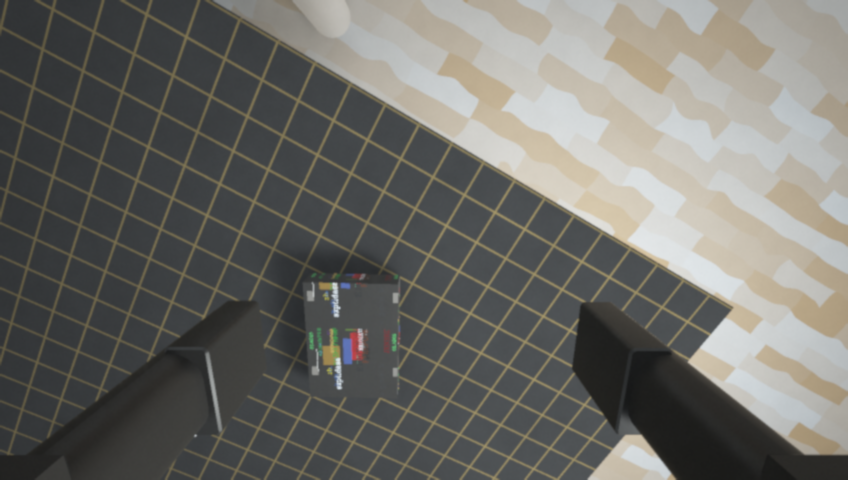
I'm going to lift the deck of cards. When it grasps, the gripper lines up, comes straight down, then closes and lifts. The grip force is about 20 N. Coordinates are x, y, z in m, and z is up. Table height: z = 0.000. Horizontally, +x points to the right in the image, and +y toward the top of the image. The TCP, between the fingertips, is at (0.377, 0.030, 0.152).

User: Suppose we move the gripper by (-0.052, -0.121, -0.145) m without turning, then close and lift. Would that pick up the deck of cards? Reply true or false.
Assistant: true

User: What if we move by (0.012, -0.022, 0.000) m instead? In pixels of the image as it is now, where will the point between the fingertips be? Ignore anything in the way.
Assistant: (456, 394)

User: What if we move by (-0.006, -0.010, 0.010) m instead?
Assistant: (401, 384)

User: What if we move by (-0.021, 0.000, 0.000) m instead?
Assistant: (352, 337)

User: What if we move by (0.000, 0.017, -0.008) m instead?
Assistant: (419, 276)

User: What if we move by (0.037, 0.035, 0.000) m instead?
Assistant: (546, 227)

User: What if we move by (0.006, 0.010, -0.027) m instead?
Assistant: (436, 277)

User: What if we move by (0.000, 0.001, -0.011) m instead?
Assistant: (420, 317)
